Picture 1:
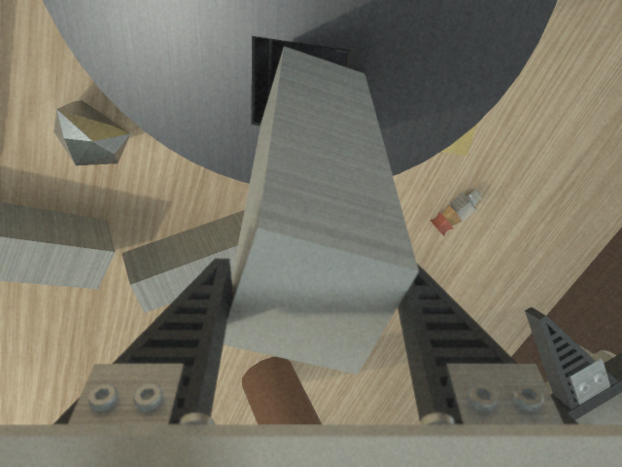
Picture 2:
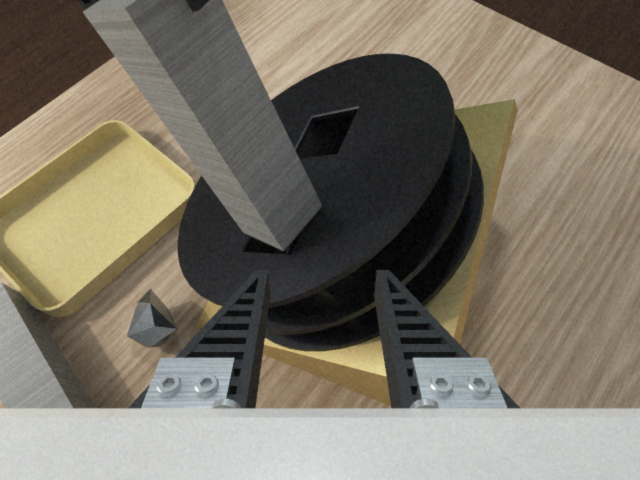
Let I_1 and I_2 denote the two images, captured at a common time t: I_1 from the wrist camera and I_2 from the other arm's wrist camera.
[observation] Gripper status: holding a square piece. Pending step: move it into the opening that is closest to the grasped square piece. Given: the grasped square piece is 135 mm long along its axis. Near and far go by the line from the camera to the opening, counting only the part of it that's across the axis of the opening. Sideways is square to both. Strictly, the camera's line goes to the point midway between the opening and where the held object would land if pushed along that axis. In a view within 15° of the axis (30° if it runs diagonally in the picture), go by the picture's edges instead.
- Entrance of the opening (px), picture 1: [297, 90]
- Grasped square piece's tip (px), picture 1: [311, 99]
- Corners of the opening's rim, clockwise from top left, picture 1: [253, 38], [348, 52], [337, 136], [253, 123]
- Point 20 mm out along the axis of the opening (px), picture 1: [288, 110]
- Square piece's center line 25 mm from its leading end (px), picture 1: [311, 121]
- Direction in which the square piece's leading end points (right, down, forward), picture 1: [0.00, -0.58, 0.82]
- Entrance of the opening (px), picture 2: [279, 223]
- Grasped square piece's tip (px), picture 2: [282, 219]
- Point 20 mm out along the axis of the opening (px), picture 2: [259, 204]
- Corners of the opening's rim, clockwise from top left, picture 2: [269, 198], [316, 196], [290, 253], [242, 250]
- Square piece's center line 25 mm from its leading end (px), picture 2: [264, 190]
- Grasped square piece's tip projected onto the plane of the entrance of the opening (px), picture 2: [287, 224]
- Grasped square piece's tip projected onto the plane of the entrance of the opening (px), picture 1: [313, 93]
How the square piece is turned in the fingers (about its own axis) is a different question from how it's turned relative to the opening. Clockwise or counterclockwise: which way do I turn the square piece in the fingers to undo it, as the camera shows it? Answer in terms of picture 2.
counterclockwise
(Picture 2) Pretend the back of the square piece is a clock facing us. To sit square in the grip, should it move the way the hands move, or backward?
It should move backward, 18°.
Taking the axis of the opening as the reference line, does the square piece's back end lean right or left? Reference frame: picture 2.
Right
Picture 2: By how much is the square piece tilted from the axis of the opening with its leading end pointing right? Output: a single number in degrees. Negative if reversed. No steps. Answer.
-10
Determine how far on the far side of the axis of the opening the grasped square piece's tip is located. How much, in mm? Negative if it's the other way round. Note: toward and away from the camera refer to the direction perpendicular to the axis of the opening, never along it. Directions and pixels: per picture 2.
-6.7
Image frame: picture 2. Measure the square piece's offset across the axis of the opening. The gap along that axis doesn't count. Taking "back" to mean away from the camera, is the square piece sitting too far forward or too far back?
too far forward
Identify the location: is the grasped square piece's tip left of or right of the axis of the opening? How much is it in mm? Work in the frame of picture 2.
3.2 mm right
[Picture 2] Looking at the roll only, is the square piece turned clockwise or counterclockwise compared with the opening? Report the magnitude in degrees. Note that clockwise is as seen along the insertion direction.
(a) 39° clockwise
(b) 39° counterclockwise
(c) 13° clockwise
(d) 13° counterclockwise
c
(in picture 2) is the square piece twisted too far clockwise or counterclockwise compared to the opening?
clockwise
